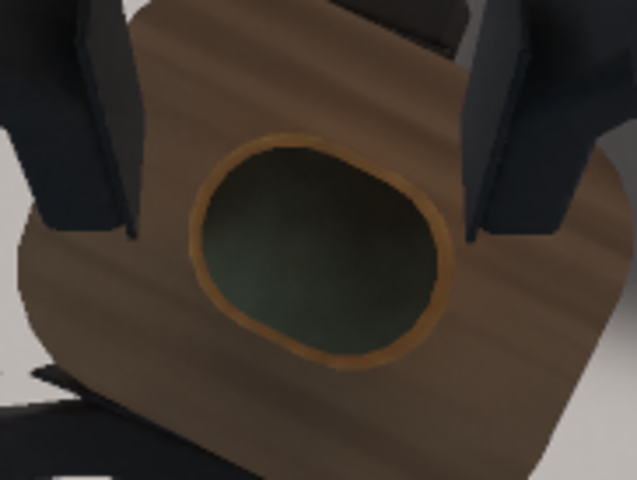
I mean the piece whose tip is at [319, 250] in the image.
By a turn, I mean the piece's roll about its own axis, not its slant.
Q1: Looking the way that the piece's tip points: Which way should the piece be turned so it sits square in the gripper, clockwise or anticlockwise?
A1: Clockwise

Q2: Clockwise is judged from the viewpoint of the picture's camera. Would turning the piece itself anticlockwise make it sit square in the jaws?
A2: Yes

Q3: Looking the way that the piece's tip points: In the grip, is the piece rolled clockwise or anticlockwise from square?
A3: Anticlockwise
